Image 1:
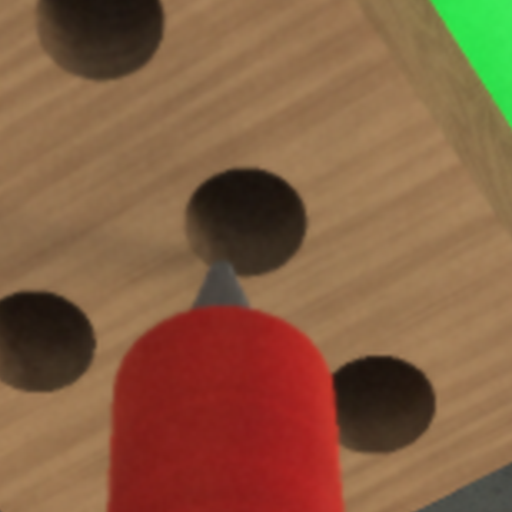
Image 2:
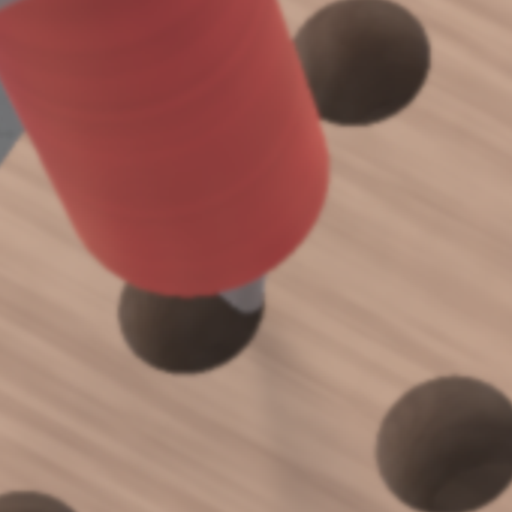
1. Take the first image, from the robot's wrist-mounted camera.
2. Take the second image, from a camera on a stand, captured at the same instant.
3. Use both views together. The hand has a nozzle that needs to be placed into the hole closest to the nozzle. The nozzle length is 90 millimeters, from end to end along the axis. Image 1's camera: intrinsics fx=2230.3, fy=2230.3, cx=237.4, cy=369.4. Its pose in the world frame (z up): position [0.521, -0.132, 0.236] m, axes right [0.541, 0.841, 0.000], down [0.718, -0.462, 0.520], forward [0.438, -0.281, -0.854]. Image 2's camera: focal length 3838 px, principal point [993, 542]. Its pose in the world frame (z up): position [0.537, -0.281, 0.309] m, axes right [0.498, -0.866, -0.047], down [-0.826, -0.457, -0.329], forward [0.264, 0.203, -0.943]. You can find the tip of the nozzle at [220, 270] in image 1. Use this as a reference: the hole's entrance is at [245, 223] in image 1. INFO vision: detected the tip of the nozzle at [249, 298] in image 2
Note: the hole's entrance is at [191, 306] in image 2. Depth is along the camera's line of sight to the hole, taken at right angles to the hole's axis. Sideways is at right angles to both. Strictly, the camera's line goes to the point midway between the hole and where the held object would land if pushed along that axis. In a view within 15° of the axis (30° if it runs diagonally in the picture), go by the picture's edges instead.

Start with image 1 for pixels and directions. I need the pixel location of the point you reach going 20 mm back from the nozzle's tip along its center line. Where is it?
[223, 418]

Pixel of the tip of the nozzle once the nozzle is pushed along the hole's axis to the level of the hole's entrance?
[220, 262]

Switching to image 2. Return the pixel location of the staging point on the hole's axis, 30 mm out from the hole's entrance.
[66, 107]

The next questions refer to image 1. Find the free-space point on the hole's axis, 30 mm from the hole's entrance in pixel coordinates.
[246, 428]

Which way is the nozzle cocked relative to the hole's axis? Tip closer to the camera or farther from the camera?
Closer

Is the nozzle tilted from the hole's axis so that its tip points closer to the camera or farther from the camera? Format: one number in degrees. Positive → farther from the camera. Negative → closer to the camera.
-4

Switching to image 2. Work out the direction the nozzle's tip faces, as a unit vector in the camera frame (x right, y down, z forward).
[0.00, 0.37, 0.93]

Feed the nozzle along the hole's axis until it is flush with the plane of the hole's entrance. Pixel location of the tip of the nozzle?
[253, 306]

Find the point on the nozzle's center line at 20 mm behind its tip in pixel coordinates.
[189, 157]

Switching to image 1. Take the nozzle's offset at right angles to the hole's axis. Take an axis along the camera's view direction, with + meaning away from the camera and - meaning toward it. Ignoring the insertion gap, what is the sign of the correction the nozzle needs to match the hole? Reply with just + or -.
-

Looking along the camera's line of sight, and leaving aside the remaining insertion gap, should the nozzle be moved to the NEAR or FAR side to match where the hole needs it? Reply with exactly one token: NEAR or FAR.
NEAR

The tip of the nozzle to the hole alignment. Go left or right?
Right

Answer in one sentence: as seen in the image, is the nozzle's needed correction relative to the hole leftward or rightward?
Its needed correction is rightward.
